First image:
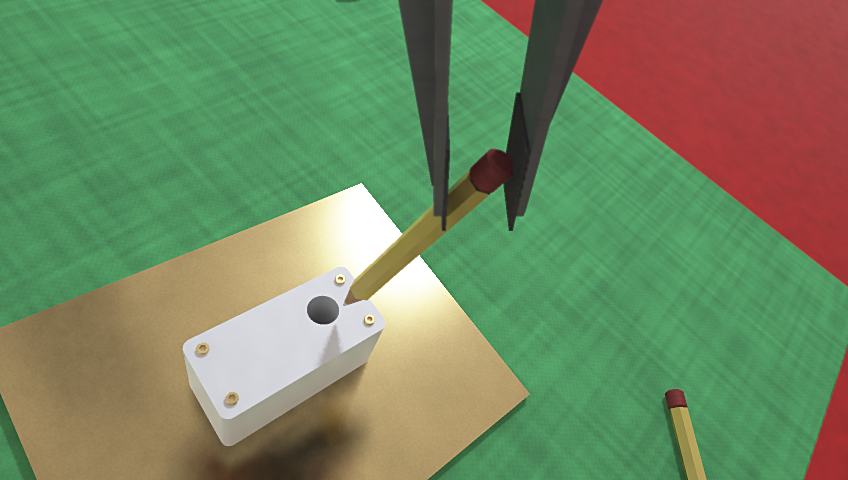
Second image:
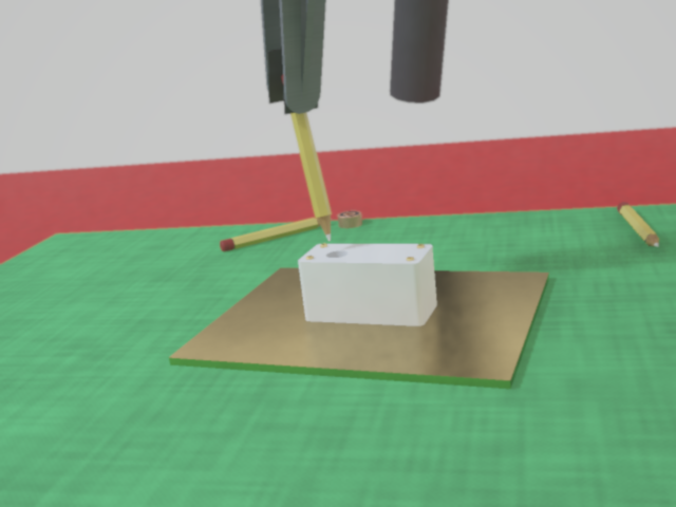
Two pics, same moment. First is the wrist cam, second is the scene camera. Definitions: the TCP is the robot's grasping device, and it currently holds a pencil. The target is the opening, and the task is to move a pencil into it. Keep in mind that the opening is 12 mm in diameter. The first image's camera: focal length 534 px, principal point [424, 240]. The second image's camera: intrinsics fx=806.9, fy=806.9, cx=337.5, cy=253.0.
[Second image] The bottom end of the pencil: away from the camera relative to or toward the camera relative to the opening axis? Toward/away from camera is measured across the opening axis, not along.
away
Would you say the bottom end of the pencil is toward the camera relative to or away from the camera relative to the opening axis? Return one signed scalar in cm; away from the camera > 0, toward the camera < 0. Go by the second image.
+0.6
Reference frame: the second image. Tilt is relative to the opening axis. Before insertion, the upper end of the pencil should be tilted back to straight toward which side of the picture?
Right
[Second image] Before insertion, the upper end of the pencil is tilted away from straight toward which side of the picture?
Left
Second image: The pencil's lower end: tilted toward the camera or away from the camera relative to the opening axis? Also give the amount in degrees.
toward, 15.0 deg
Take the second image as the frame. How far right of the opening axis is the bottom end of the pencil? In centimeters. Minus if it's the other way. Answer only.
-0.3
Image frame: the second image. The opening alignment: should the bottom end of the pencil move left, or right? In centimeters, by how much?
right, 0.3 cm
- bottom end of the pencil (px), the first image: [344, 305]
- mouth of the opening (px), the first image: [323, 309]
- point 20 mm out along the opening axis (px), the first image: [330, 283]
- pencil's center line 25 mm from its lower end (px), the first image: [376, 275]
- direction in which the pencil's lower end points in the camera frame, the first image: [-0.54, 0.48, 0.70]
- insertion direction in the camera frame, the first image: [-0.28, 0.56, 0.78]
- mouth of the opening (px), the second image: [337, 254]
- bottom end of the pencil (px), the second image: [329, 240]
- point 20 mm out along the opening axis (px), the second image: [332, 217]
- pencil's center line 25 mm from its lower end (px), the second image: [318, 194]
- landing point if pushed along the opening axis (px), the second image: [330, 251]
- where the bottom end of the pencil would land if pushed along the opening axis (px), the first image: [341, 312]
